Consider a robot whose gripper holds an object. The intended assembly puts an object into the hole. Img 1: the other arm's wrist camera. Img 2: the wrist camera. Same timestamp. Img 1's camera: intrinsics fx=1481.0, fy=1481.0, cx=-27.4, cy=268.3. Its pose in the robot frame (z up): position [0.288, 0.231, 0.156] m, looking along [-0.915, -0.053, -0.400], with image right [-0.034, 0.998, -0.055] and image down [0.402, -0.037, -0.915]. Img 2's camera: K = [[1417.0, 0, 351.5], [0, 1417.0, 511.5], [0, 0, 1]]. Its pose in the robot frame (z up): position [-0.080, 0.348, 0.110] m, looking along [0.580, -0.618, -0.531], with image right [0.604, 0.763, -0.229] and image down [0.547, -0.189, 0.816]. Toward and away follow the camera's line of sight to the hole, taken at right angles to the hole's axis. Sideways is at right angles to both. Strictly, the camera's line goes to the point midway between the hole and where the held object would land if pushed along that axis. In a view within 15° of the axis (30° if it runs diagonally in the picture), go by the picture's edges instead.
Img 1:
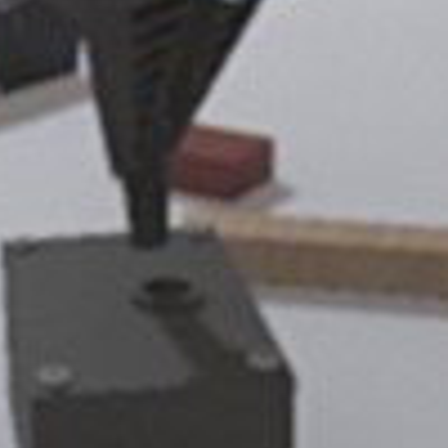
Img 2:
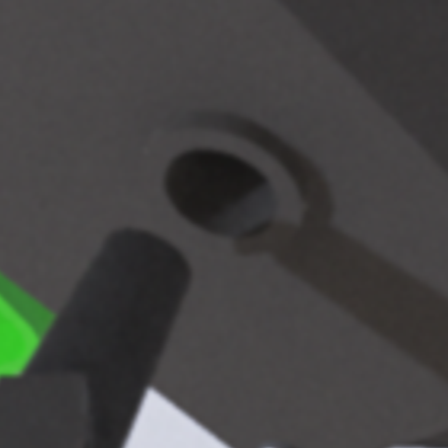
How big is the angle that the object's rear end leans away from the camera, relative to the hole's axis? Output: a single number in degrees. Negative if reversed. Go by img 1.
1

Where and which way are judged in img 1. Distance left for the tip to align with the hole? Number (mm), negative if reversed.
-3.8

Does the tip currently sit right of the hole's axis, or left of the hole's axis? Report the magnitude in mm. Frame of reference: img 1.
Left, 3.8 mm

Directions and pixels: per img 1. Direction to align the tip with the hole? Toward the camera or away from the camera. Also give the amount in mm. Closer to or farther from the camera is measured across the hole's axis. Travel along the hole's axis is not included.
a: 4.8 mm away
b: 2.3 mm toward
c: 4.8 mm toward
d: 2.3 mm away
b

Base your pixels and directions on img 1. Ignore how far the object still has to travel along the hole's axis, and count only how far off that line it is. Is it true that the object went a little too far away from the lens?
Yes

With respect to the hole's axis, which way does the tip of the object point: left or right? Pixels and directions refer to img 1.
Right

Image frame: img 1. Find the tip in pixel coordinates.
[149, 243]

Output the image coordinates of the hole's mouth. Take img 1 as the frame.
[166, 287]

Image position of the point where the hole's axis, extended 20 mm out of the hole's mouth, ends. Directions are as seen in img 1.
[166, 206]

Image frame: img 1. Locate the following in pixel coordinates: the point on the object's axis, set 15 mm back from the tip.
[144, 181]

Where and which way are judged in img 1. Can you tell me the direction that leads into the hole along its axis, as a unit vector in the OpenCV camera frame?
[0.06, 0.91, 0.40]

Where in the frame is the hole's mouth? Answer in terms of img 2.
[220, 194]

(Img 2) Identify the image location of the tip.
[147, 263]

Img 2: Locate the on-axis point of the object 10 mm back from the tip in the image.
[107, 341]

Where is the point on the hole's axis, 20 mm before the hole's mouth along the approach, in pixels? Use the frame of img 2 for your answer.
[160, 346]

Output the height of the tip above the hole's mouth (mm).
10.2 mm

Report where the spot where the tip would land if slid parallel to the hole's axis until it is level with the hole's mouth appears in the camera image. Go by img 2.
[178, 189]

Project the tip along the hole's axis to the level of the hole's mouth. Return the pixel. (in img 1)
[149, 283]
